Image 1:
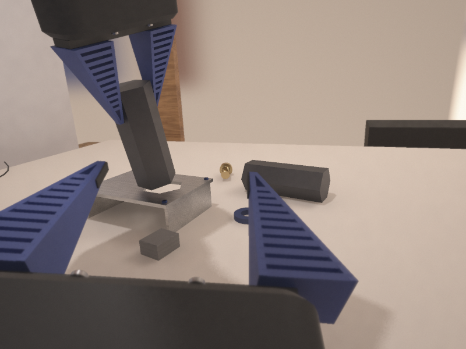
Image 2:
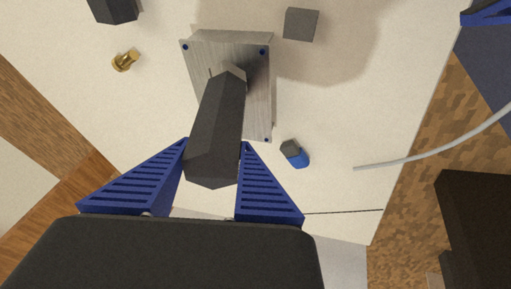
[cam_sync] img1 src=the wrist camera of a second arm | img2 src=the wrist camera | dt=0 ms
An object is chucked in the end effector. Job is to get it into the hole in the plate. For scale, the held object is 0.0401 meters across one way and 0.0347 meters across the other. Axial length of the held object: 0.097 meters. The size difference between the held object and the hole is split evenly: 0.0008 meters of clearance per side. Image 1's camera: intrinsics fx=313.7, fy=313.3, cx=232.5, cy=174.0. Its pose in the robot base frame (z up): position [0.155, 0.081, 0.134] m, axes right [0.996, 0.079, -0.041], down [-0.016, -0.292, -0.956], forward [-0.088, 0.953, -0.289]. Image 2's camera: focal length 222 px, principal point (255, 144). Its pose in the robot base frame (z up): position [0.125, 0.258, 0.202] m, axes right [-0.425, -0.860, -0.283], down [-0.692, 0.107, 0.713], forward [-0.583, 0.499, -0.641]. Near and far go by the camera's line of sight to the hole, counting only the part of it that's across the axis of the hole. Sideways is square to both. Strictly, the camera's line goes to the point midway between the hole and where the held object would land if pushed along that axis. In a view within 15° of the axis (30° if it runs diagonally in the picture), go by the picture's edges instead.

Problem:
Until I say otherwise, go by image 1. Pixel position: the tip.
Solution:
(157, 179)

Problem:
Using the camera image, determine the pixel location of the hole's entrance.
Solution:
(163, 186)

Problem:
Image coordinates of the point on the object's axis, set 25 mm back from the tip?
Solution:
(150, 158)

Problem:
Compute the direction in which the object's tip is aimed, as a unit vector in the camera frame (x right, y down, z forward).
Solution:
[0.14, 0.85, 0.51]

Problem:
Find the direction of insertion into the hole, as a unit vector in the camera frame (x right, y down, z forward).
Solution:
[0.04, 0.96, 0.29]

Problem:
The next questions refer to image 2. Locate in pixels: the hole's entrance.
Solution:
(228, 80)

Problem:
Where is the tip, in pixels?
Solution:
(227, 90)

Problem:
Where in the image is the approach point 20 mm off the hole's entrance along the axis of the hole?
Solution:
(220, 92)

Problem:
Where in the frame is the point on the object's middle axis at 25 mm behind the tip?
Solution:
(224, 106)

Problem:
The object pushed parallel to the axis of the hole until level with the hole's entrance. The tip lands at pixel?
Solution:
(230, 85)

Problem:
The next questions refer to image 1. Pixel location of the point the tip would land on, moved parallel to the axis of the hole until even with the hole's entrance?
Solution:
(157, 186)

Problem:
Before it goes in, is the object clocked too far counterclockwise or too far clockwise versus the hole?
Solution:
clockwise

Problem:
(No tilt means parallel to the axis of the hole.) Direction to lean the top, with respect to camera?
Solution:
Away from the camera.

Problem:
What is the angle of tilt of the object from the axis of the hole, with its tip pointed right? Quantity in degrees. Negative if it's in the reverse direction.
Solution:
+9

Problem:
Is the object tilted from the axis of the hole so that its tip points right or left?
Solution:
right

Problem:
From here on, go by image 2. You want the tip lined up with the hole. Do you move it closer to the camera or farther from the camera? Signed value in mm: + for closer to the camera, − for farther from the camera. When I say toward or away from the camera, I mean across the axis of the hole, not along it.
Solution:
+3.8
